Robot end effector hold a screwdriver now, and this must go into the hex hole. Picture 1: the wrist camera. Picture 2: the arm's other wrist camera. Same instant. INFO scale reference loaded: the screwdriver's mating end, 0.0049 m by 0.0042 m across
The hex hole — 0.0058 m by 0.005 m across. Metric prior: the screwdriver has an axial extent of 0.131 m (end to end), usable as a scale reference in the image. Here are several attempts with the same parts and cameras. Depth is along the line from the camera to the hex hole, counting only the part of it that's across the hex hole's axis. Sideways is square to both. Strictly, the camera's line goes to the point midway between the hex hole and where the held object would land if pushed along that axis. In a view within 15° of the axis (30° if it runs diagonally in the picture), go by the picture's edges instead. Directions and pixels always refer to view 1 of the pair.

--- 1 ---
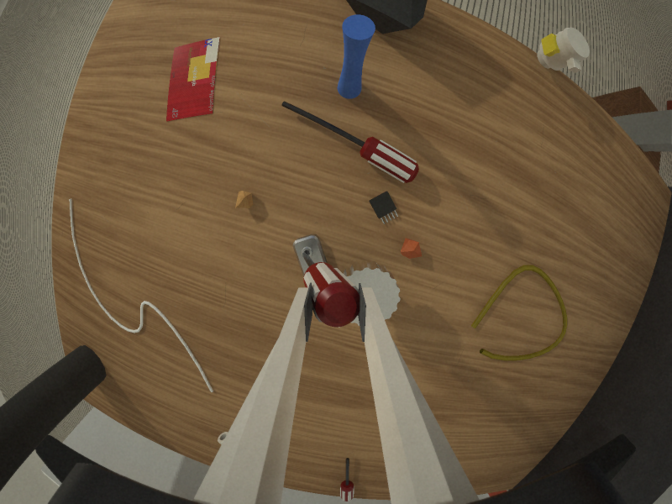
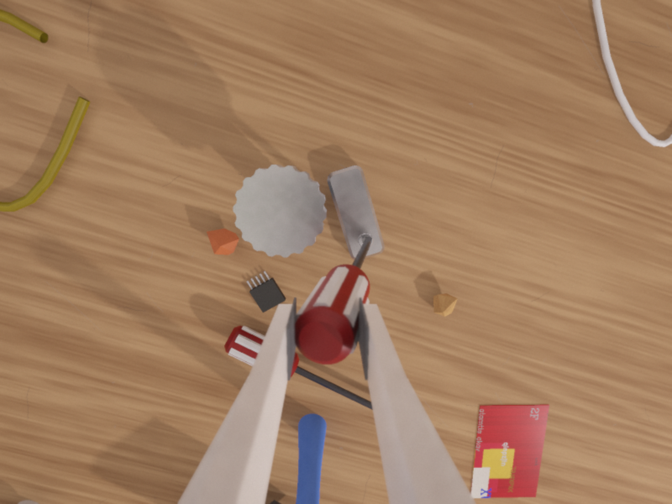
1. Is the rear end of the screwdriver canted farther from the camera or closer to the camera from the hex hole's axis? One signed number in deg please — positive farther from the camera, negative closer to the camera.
-9
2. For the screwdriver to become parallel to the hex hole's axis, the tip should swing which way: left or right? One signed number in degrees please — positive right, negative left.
10
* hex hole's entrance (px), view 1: (306, 253)
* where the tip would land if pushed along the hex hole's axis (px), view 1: (304, 254)

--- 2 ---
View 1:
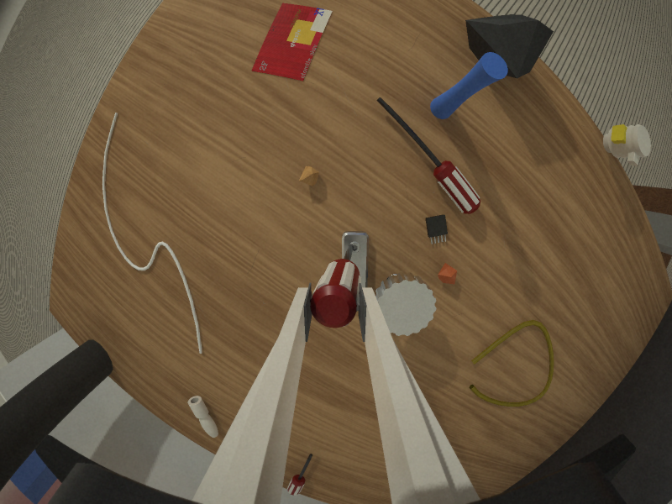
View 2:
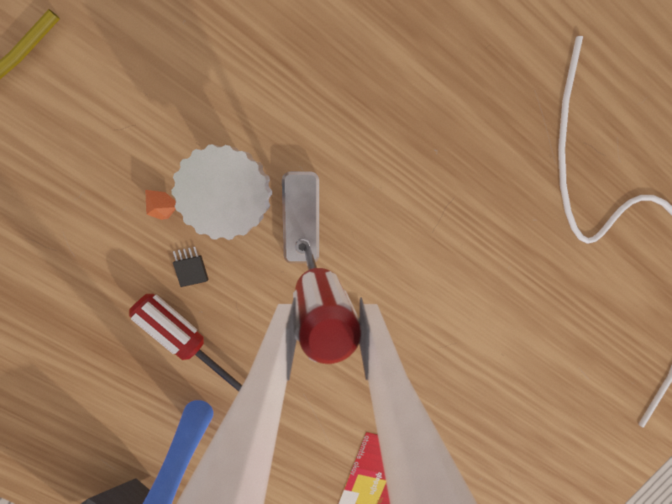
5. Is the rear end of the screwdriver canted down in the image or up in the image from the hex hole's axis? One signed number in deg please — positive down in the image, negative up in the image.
0
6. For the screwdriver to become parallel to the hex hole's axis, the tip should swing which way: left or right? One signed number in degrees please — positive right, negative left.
-4
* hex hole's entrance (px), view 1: (354, 247)
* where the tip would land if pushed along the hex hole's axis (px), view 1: (350, 246)
